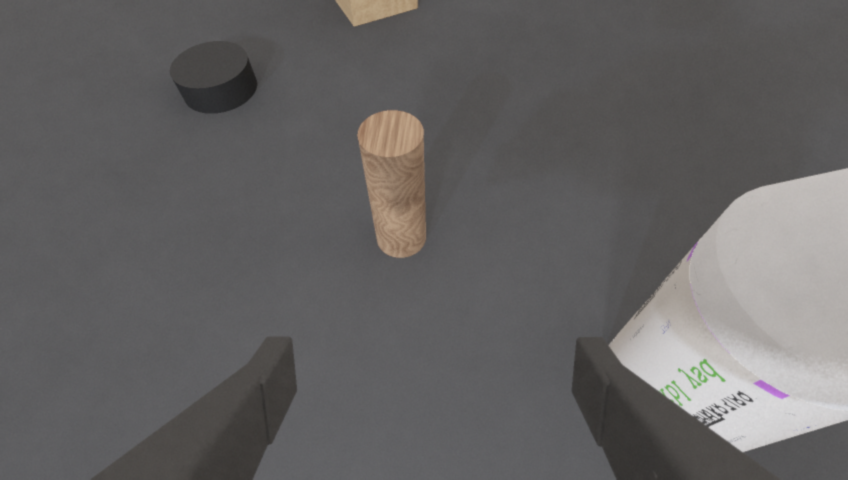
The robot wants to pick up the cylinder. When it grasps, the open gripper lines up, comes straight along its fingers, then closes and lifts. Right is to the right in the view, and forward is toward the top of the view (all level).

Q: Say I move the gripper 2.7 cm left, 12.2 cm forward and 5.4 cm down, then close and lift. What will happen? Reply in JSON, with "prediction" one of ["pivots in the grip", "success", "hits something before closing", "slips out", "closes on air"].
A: {"prediction": "success"}

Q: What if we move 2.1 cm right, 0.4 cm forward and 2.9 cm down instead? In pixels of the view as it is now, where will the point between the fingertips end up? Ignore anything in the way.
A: (501, 382)

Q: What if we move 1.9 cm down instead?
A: (433, 386)

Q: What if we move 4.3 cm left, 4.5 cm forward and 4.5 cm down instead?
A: (322, 290)

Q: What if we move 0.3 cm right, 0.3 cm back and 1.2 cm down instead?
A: (445, 389)

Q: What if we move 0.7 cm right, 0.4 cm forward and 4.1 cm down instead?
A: (455, 391)

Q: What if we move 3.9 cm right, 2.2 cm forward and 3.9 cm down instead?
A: (541, 340)

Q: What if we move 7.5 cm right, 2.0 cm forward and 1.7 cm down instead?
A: (674, 318)

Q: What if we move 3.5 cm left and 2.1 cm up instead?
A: (274, 335)
